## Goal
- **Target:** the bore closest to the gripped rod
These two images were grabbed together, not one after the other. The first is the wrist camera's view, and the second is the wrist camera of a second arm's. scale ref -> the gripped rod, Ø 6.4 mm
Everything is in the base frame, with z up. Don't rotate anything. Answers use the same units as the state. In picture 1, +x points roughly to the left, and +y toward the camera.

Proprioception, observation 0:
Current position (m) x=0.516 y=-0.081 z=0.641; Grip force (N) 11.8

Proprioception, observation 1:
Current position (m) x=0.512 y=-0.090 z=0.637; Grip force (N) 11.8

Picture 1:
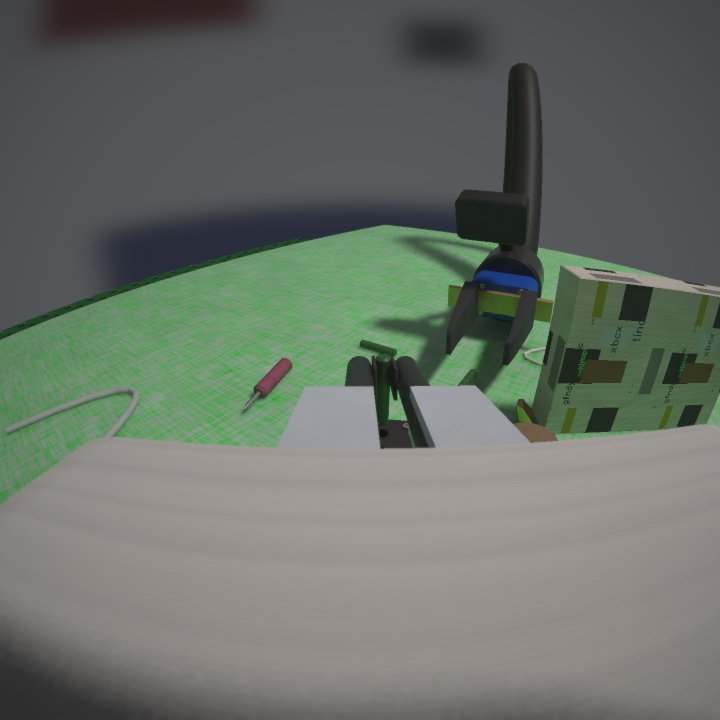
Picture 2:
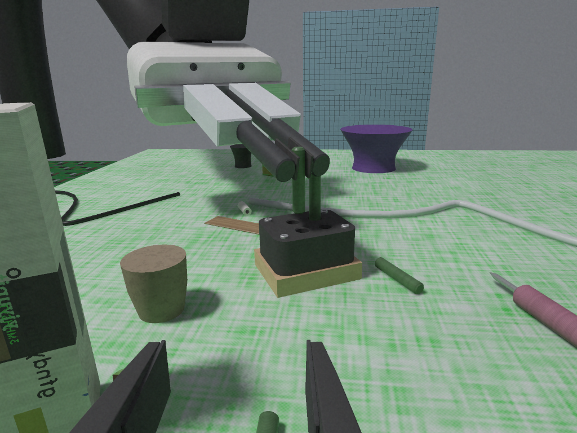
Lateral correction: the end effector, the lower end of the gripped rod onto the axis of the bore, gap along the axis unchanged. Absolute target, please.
x=0.511 y=-0.094 z=0.637

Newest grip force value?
11.8 N
